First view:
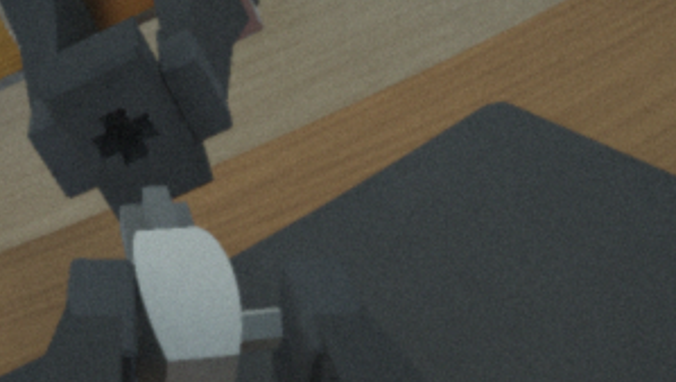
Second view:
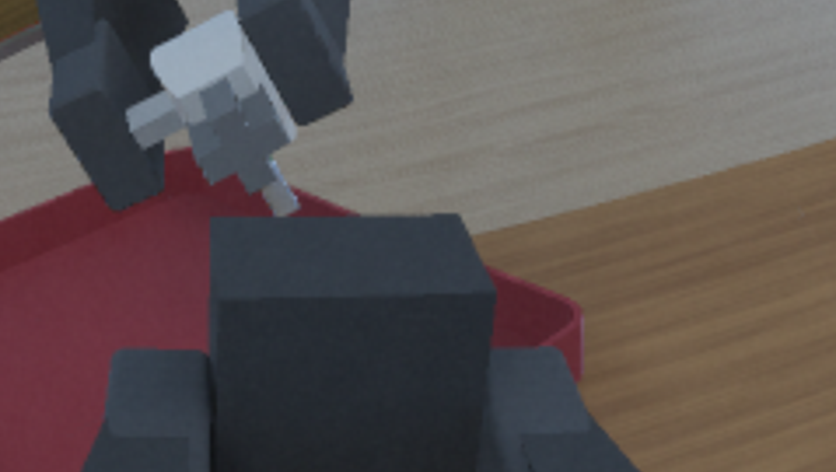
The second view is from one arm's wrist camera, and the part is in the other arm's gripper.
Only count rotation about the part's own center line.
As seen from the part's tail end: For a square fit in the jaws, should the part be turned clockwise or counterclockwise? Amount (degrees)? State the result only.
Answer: 0°
